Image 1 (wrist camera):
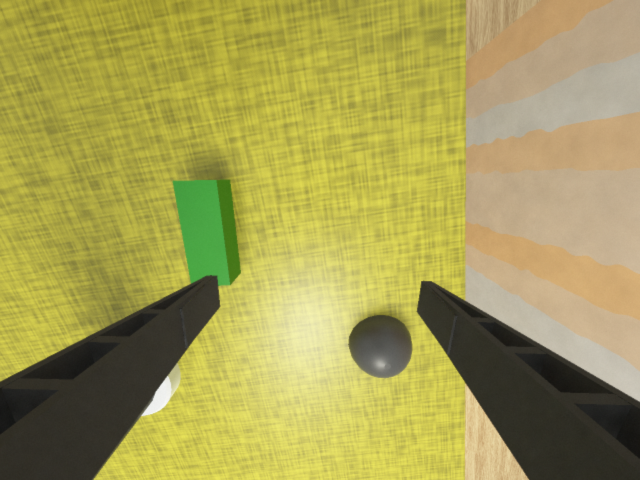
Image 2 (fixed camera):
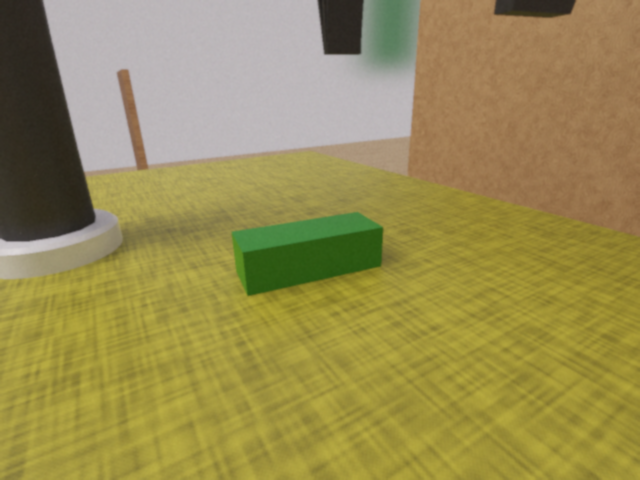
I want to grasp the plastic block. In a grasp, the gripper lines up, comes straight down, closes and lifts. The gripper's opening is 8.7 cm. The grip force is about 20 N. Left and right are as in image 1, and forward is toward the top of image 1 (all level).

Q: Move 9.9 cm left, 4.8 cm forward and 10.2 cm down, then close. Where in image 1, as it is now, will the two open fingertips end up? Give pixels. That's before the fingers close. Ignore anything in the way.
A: (145, 177) and (252, 180)

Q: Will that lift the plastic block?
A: Yes

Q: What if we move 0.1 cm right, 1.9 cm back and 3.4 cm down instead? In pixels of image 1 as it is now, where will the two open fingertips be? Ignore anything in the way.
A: (249, 292) and (394, 296)

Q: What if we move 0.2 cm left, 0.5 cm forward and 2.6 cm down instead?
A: (235, 260) and (396, 264)

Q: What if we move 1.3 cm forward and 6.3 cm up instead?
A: (40, 405) and (588, 419)

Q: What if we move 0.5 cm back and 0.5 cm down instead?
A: (224, 295) and (413, 300)
